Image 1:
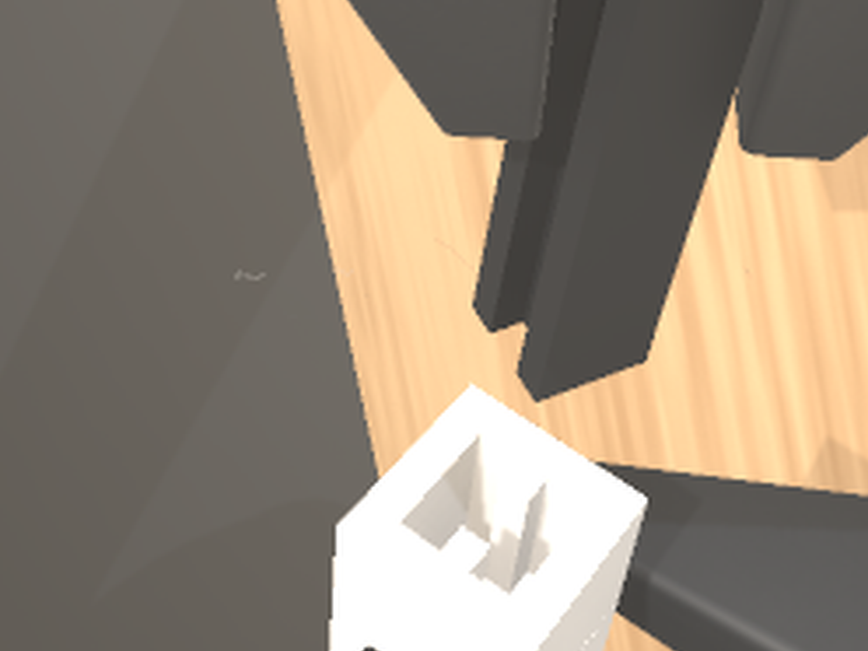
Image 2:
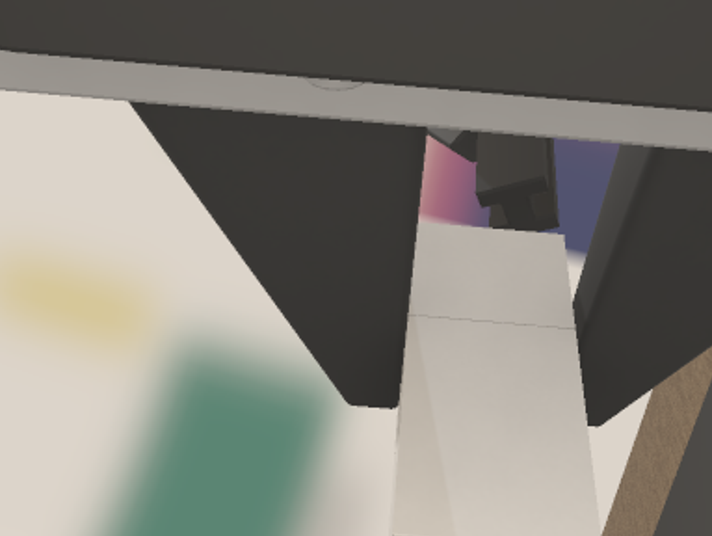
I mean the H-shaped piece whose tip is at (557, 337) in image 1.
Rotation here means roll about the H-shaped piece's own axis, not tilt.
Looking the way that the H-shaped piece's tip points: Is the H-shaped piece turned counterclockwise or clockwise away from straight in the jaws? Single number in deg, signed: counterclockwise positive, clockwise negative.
+31
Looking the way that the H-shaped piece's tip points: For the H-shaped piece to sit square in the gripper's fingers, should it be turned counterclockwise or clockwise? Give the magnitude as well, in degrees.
31 deg clockwise
